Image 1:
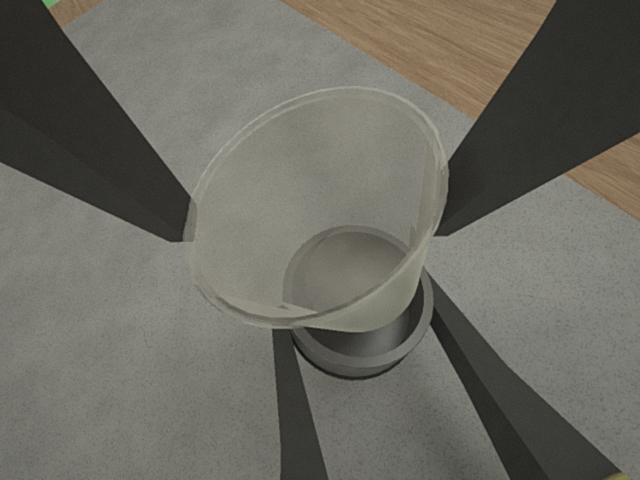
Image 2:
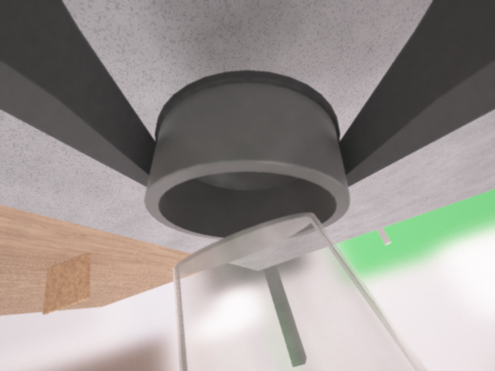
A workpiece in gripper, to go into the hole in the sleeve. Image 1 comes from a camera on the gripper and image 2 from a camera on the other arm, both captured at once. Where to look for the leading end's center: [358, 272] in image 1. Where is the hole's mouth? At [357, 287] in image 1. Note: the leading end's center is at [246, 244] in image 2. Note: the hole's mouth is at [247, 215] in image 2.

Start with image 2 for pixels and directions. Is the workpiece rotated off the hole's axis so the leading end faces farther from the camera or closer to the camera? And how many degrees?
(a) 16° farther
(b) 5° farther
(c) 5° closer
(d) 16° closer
c
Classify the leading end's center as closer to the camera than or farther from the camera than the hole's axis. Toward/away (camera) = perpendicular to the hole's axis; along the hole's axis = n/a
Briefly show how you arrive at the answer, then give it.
Image 2: leading end at [246, 244], hole at [247, 215]
Image 1: leading end at [358, 272], hole at [357, 287]
Let g be the gap along the axis, d the offset away from image 2's camera, and s the offset to the right in image 2
s ≈ -0.3 mm
In image 2 it looks 10.3 mm out along the axis: 0.93 g + 0.36 d = 10.3
In image 1 it looks -1.9 mm across the axis (right is positive): -0.61 d - 0.79 s = -1.9
Solving: g = 9.7 mm, d = 3.5 mm
Answer: Farther
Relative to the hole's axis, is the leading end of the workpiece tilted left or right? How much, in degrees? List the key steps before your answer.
Leading end at [246, 244]
30 mm back along its center line: [280, 336]
If it were straight, that would be at [246, 345]
The difference has a component of 34.9 px right
At about 3.27 px/mm, that's 34.9 / 3.27 = 10.7 mm
Its back end leans asin(10.7 / 30) = 21° that way, so its leading end points left
Answer: Left, 21°
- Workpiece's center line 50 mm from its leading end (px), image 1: [317, 214]
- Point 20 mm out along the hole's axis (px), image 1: [363, 269]
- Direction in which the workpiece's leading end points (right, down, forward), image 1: [0.35, 0.45, 0.82]
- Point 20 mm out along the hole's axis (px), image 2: [247, 273]
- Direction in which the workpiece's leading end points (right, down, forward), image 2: [-0.36, -0.86, 0.36]
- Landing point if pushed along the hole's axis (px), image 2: [246, 219]
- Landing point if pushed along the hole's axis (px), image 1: [355, 281]
